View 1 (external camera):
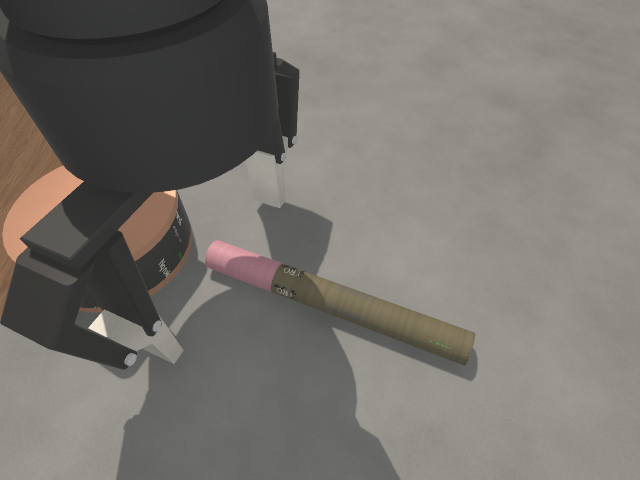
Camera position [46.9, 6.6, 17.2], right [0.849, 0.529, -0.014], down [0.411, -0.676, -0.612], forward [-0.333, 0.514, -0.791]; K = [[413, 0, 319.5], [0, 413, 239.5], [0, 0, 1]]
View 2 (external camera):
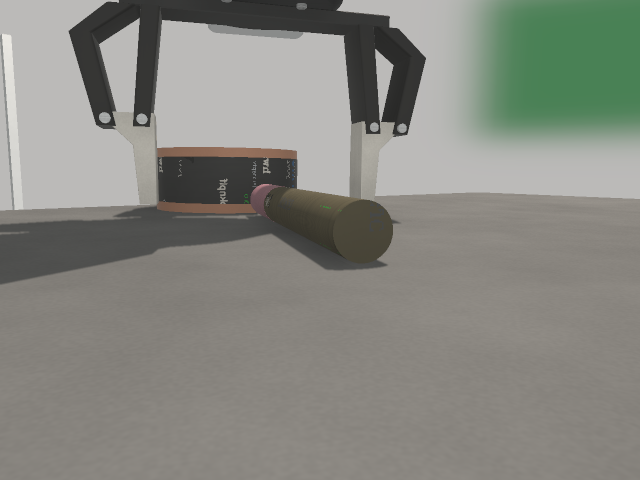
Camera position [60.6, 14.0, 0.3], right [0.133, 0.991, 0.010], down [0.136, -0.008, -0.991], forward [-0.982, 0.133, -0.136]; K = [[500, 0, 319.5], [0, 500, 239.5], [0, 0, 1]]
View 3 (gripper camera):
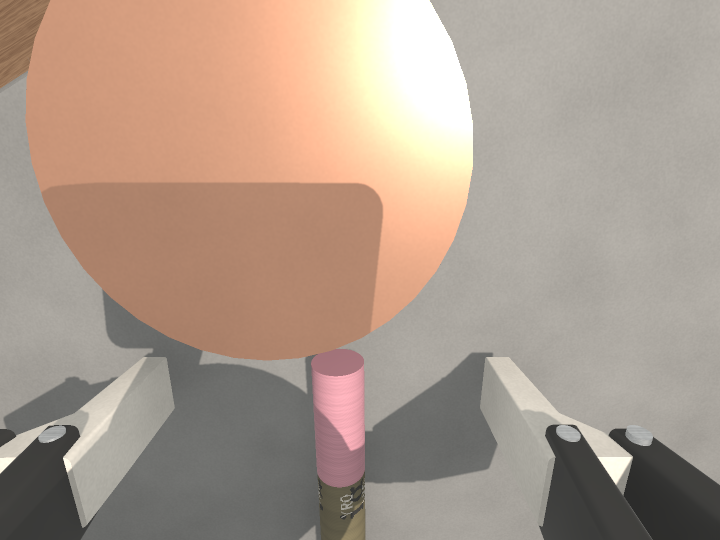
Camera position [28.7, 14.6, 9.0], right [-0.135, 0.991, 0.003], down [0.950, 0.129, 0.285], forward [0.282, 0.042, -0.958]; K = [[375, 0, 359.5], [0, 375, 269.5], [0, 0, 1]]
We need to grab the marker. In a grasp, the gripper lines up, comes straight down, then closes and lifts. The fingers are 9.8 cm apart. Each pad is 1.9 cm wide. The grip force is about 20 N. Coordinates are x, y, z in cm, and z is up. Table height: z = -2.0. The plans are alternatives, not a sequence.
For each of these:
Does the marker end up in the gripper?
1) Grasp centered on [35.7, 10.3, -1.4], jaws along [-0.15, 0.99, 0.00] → No.
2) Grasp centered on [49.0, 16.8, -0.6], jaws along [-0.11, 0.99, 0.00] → No.
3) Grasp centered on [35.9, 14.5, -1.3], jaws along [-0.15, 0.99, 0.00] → Yes.
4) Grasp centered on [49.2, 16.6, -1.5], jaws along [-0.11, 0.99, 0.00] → Yes.
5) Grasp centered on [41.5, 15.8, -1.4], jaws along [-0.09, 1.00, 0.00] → Yes.
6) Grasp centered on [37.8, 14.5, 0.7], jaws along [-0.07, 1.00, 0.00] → No.
